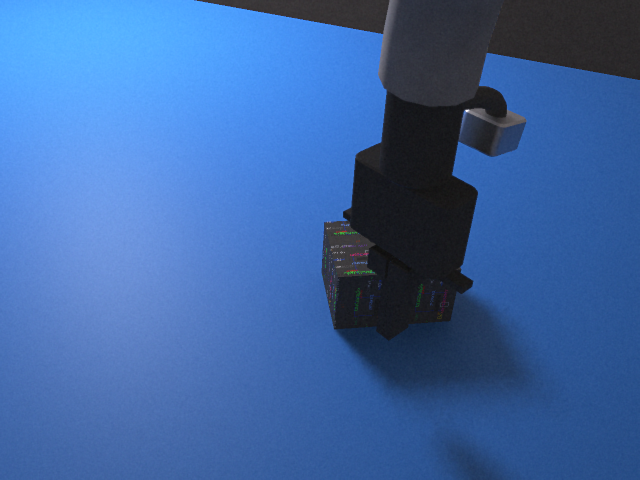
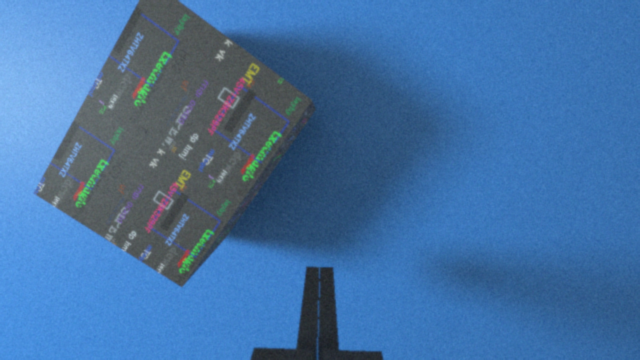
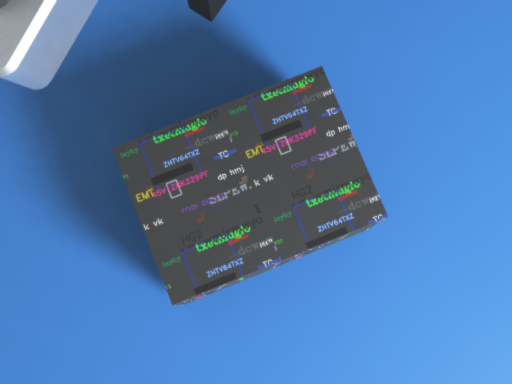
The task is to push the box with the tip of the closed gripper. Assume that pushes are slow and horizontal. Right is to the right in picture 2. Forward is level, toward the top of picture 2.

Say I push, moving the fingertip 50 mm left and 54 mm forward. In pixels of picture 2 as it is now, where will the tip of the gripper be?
(205, 174)

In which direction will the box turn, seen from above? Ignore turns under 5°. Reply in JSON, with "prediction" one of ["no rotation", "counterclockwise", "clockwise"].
{"prediction": "no rotation"}

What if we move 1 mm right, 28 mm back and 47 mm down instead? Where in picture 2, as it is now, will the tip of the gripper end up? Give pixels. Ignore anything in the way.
(321, 286)

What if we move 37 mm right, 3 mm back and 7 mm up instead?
(401, 302)

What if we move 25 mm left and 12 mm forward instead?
(266, 262)

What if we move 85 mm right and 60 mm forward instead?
(515, 162)
